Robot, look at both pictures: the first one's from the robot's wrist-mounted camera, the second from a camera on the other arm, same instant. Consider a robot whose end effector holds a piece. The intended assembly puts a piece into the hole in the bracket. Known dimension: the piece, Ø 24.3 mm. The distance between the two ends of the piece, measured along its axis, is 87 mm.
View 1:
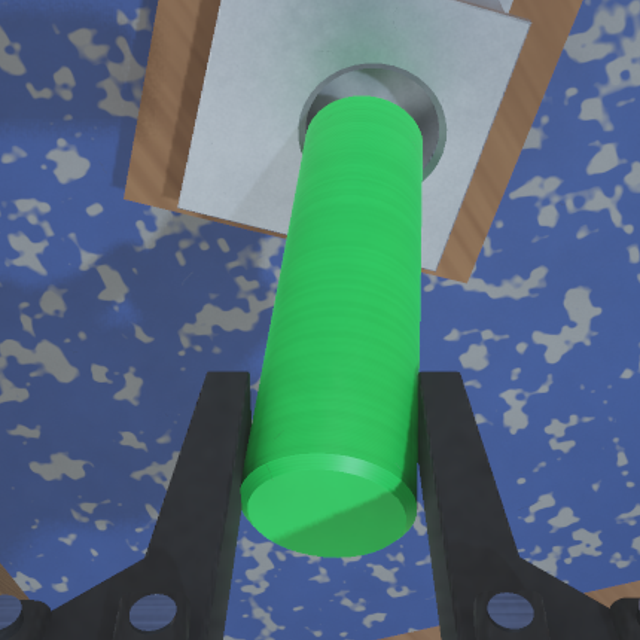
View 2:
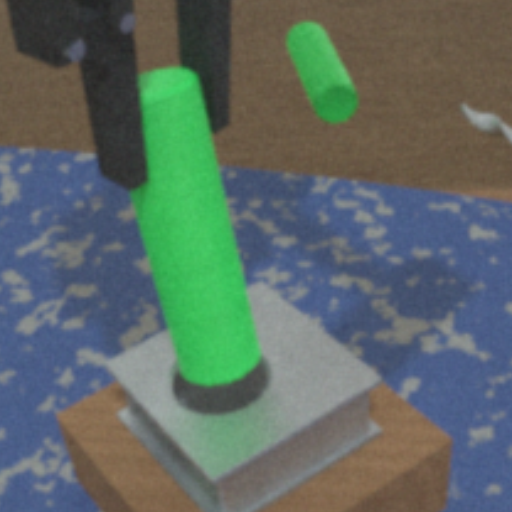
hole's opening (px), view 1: (372, 134)
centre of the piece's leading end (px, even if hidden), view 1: (364, 141)
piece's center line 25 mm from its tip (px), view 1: (356, 219)
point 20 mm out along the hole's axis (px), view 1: (372, 176)
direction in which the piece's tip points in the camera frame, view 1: [0.06, -0.65, 0.76]
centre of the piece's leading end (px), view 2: (221, 363)
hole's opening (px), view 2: (218, 377)
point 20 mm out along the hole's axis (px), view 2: (211, 326)
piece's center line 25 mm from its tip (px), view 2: (202, 290)
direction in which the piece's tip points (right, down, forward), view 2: [0.16, 0.80, 0.58]
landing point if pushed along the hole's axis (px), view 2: (222, 374)
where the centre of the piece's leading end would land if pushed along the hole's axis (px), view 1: (364, 133)

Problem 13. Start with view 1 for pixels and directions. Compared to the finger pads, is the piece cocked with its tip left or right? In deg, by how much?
5° right

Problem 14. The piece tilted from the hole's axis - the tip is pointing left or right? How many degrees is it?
3° right

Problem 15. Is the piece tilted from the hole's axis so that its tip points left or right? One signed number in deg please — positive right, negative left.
3

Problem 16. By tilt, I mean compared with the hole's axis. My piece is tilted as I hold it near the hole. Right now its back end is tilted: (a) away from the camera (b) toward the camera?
a

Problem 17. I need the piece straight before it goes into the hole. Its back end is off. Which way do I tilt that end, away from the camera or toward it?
Toward the camera.

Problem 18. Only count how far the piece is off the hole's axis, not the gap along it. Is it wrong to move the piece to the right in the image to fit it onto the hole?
No
